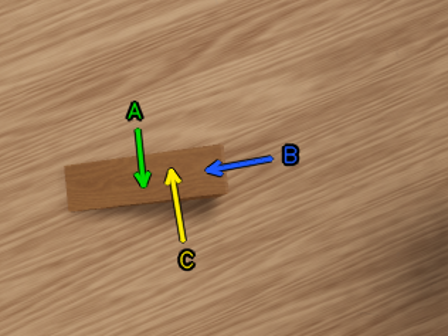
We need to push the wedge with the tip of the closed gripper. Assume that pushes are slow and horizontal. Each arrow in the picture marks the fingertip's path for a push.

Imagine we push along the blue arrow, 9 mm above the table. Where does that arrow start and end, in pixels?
From [270, 158] to [208, 170]

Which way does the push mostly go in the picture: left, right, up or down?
left

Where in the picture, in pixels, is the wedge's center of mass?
[163, 177]

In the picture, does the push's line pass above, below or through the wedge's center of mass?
Through it

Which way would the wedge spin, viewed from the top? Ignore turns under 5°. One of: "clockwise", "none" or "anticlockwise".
none
